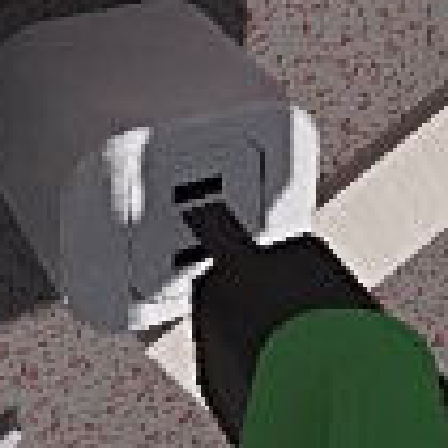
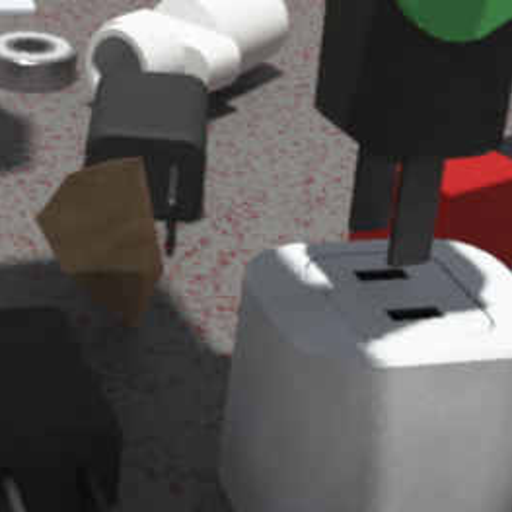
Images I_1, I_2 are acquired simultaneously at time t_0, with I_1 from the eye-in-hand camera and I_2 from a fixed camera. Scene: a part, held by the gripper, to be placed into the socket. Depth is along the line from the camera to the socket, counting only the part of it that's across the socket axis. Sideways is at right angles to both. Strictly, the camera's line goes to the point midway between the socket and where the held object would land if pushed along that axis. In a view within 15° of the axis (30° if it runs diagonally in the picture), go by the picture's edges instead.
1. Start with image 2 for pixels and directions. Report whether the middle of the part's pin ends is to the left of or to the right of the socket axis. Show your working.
Tip at (387, 247), socket at (397, 293)
Gap along the axis ≈ 7.1 mm
Pushed straight in, it lands at (379, 288)
Its miss has a component of 19.1 px left
Scale that way ≈ 6.67 px/mm
Offset = 19.1 / 6.67 = 2.9 mm
Answer: left

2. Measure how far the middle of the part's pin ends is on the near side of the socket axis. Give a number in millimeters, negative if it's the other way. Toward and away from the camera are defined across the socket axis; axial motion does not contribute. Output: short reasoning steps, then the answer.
Image 2: tip at (387, 247), socket at (397, 293)
Image 1: tip at (204, 241), socket at (197, 222)
Let g be the gap along the axis, d the offset away from image 2's camera, and s the offset to the right in image 2
s ≈ -2.9 mm
In image 2 it looks 6.7 mm out along the axis: 0.9 g + 0.45 d = 6.7
In image 1 it looks -0.9 mm across the axis (right is positive): 0.84 d + 0.55 s = -0.9
Solving: g = 7.0 mm, d = 0.8 mm
Answer: -0.8

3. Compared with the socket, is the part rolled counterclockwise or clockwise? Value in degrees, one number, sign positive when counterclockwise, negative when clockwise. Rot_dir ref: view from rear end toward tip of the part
4
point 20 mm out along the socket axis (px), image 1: (256, 299)
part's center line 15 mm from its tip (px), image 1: (247, 300)
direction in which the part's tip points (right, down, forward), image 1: [-0.47, -0.49, 0.73]
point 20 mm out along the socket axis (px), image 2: (421, 172)
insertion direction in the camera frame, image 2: [-0.04, 0.83, 0.56]
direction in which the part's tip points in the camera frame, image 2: [0.00, 0.84, 0.54]
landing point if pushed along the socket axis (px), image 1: (184, 215)
